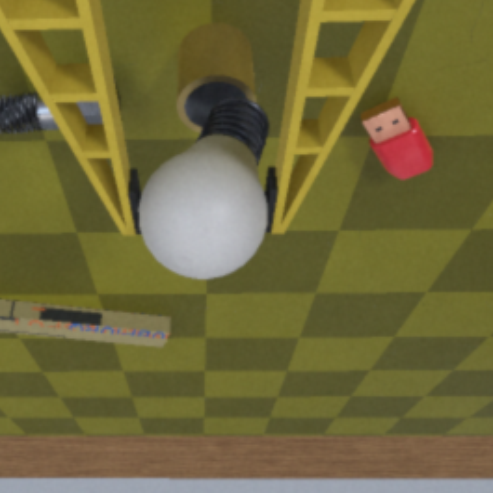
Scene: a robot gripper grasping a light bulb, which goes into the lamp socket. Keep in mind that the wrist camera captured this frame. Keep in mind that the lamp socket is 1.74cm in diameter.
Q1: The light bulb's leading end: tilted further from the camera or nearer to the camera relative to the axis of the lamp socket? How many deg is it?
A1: 9° further

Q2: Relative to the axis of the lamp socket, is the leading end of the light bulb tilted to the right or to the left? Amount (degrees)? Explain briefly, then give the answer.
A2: Leading end at [239, 122]
50 mm back along its center line: [184, 261]
If it were straight, that would be at [249, 286]
The difference has a component of 63.4 px to the left
At about 4.61 px/mm, that's 63.4 / 4.61 = 13.8 mm
Its tail end leans asin(13.8 / 50) = 16° that way, so its leading end points to the right
=> 16° right
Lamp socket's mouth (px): [216, 106]
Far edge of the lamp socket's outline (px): [217, 129]
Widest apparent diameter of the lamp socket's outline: 64 px
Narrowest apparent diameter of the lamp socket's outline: 48 px
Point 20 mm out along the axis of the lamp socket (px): [218, 162]
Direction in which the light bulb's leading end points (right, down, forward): [0.29, -0.75, 0.60]
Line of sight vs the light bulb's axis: 38°
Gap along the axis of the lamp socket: 5.8 mm
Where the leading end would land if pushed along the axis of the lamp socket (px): [238, 107]
